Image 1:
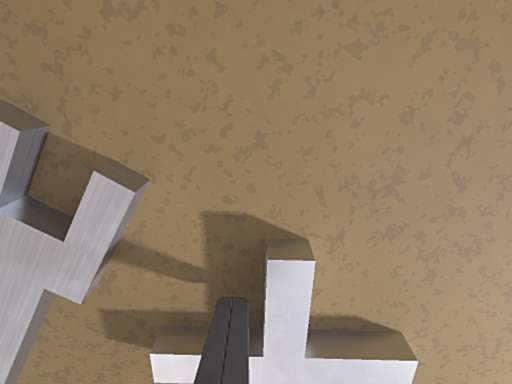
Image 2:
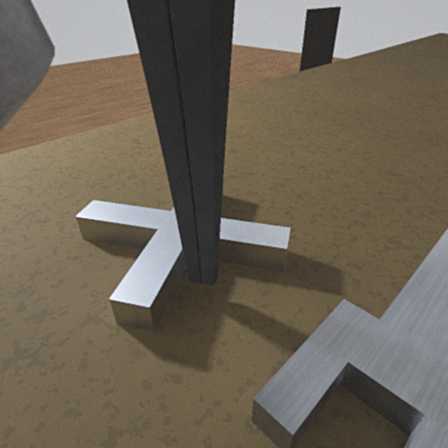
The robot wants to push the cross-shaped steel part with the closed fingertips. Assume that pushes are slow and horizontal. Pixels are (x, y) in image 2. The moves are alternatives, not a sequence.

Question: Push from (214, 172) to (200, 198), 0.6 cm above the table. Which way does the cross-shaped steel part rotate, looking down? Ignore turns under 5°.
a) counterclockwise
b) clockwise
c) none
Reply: c

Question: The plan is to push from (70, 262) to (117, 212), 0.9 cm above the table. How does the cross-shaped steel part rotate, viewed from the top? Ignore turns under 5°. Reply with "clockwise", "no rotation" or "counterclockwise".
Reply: clockwise

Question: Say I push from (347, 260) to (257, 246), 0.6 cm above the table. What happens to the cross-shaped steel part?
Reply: It slides along with almost no turn.

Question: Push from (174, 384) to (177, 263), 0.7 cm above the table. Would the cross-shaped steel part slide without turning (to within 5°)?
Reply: No

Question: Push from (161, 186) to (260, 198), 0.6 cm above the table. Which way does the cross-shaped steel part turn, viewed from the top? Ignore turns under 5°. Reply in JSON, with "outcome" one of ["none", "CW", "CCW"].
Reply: {"outcome": "CW"}

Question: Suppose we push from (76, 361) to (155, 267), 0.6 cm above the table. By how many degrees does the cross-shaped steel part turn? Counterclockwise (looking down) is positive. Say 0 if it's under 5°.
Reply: 0

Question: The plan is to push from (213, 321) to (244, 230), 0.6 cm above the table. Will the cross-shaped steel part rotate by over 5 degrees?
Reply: Yes

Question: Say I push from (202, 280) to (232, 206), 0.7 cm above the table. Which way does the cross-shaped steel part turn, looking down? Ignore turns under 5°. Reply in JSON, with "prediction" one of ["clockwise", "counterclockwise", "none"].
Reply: {"prediction": "counterclockwise"}

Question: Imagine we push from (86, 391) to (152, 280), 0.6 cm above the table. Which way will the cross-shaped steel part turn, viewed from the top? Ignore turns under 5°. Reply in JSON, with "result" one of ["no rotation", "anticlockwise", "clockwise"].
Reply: {"result": "no rotation"}

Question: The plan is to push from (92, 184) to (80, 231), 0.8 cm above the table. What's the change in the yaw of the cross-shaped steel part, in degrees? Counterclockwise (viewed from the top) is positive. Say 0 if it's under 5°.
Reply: 17
